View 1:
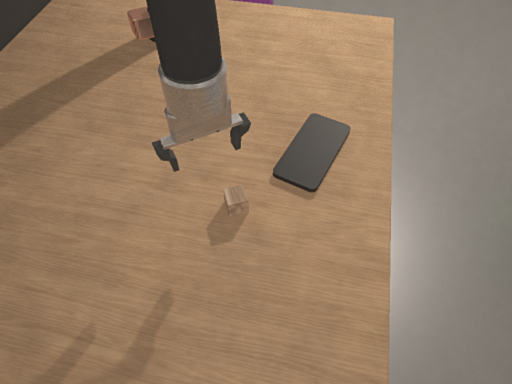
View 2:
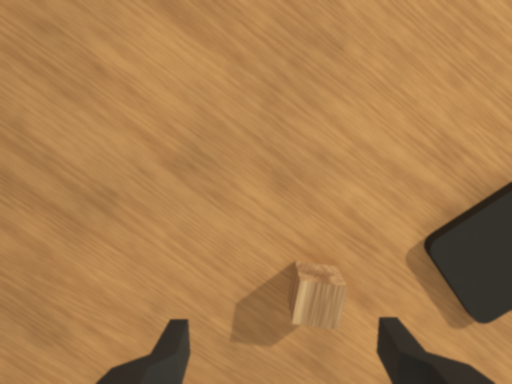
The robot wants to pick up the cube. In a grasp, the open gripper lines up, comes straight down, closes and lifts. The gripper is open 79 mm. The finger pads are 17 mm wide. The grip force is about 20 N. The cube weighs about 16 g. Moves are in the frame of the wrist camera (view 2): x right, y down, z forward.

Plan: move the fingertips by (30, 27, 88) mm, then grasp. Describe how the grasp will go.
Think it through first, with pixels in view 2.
Open fingertips: (258, 322) and (376, 321)
Their height above the table: 20 mm
Way in: clear.
The fingers overlap it by 10 mm from their tips.
Width at the pads: 30 mm
Once gripped, the pads press on it head-on.
Weight: about 16 g
Center of mass: (315, 293), 14 mm horizontally from the middle of where it's gripped
The pads can hold that.
Answer: It's held firmly, and lifts cleanly.

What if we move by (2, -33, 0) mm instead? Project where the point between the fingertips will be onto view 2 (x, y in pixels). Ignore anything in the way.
(288, 257)

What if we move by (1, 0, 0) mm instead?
(285, 335)
